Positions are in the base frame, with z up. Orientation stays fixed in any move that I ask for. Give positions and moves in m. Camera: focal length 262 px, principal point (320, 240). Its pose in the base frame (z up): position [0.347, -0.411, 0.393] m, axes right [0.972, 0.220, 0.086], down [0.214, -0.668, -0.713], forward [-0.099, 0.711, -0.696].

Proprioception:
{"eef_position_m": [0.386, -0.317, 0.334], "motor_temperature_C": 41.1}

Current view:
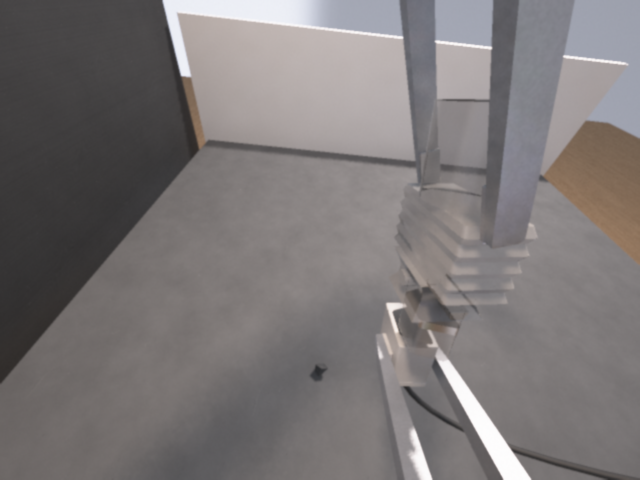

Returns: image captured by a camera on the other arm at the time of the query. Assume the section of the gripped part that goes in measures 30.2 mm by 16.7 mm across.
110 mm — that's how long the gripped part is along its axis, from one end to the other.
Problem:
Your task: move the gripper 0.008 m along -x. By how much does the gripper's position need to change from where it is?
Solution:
[-0.008, 0.000, 0.000]
